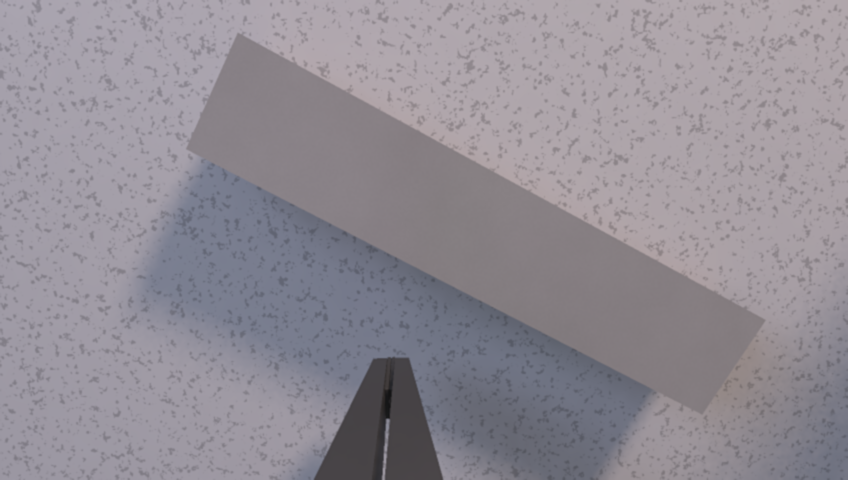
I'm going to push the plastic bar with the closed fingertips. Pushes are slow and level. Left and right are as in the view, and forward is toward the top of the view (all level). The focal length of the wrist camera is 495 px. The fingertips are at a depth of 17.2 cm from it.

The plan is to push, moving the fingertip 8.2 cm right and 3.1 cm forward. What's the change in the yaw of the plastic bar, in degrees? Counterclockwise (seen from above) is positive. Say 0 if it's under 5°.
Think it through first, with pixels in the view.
The push goes from (392, 370) to (632, 283).
In the view, it goes mostly right.
The center of mass is at (481, 230). Projected to the push's height, it's at (484, 234).
The push's line passes below the center of mass.
Pushing right, below the center of mass, turns it counterclockwise.
Answer: 18
